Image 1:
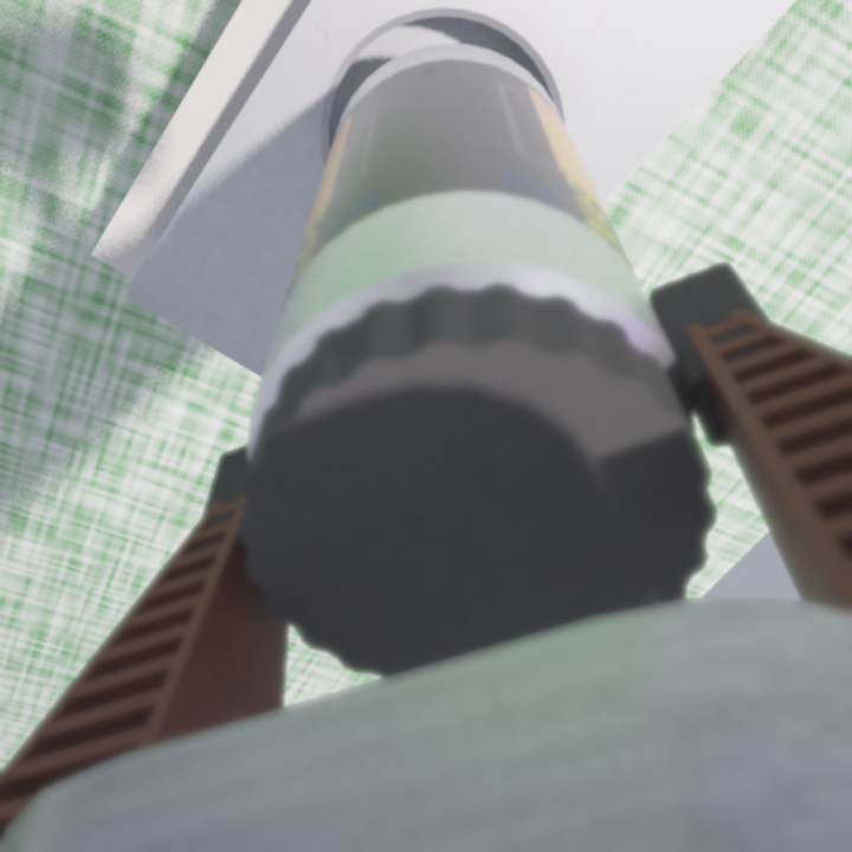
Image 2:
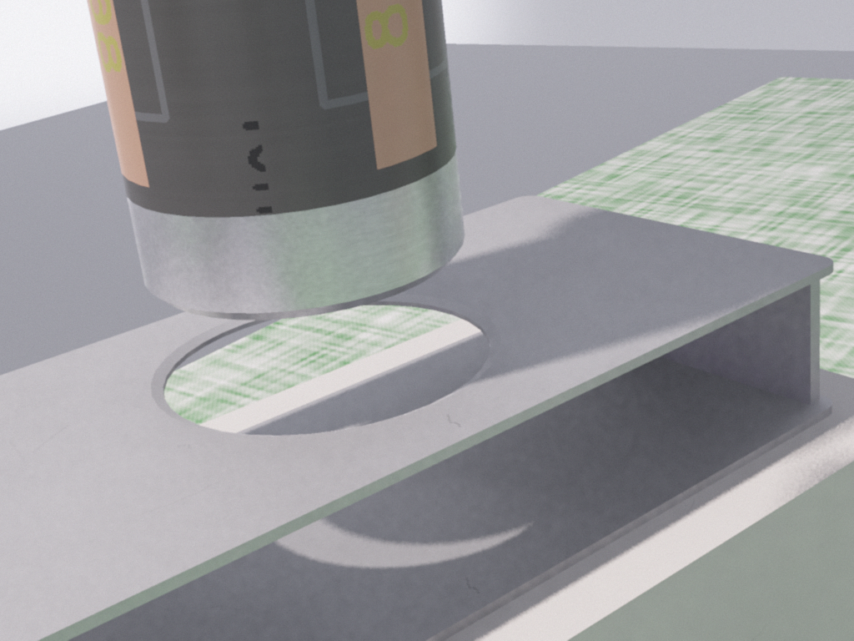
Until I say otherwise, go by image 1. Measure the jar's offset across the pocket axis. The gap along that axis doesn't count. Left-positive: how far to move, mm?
1.2 mm
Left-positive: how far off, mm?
-1.2 mm
